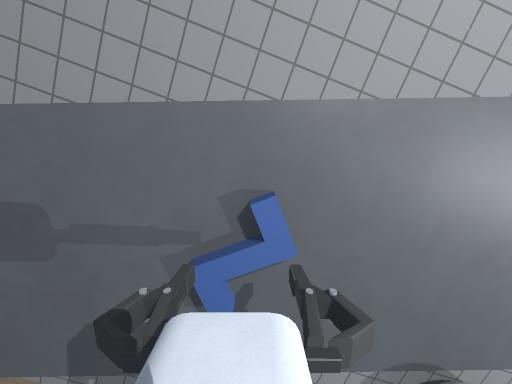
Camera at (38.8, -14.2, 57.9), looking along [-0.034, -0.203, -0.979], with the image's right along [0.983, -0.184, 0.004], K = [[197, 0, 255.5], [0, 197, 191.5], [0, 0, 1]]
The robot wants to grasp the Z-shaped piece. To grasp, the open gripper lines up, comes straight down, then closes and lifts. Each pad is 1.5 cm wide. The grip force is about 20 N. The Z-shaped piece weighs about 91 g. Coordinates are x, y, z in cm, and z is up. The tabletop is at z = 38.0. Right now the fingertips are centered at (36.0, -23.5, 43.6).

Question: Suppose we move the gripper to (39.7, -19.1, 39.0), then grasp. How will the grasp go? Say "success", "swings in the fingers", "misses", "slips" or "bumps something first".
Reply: success

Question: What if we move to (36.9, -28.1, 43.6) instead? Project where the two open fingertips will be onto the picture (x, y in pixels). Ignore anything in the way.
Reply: (218, 317) and (307, 317)
